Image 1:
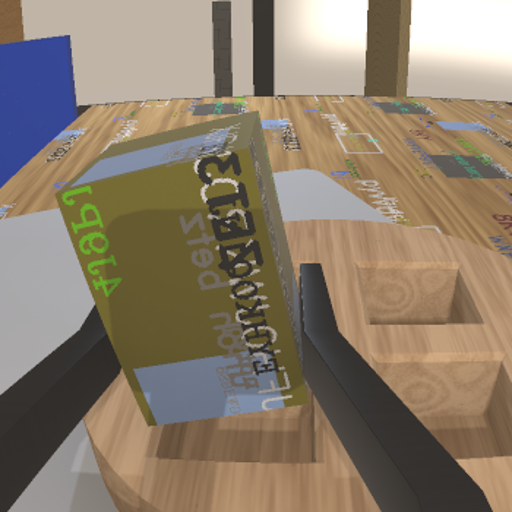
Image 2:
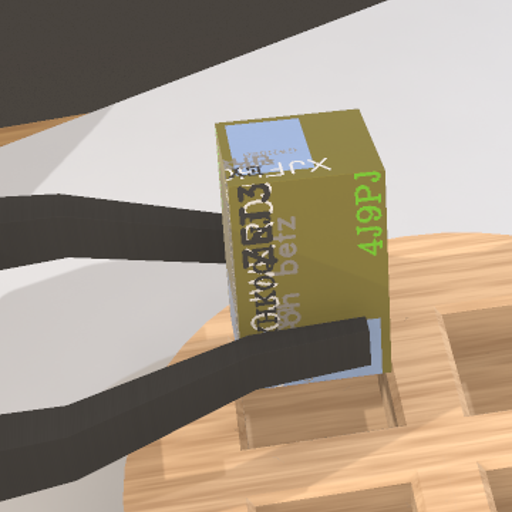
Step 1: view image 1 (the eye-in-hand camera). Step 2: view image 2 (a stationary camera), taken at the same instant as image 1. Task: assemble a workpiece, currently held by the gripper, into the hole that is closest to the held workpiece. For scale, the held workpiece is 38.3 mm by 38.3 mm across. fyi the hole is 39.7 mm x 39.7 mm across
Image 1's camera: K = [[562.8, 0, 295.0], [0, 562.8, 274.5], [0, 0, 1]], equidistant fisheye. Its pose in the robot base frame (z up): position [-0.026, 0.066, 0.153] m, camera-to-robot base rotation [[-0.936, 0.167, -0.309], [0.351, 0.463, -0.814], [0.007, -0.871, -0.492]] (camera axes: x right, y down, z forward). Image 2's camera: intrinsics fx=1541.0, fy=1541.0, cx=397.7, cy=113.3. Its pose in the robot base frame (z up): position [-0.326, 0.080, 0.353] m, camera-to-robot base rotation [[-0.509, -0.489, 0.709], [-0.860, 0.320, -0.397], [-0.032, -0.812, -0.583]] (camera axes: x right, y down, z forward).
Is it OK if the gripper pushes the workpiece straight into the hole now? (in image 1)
No. Swing the workpiece's top 11° to the right and 4° nearer to the camera, pivoting on its lower end. Shift the workpiece 1.5 mm to the right. Then push it straight in.
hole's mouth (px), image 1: (240, 401)
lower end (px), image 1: (232, 367)
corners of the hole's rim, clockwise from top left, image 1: (180, 354), (313, 357), (315, 457), (153, 451)
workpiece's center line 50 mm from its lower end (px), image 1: (176, 181)
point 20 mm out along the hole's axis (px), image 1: (236, 341)
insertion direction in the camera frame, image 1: [-0.01, 0.87, 0.49]
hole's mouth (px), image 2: (313, 378)
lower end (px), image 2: (308, 342)
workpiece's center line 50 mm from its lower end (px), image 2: (298, 175)
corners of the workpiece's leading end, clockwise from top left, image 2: (230, 314), (366, 298), (391, 372), (244, 391)
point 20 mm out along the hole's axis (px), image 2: (309, 324)
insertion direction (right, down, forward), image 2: [0.03, 0.81, 0.58]
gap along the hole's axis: 12.3 mm
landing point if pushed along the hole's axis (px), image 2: (311, 375)
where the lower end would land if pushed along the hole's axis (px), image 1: (234, 402)
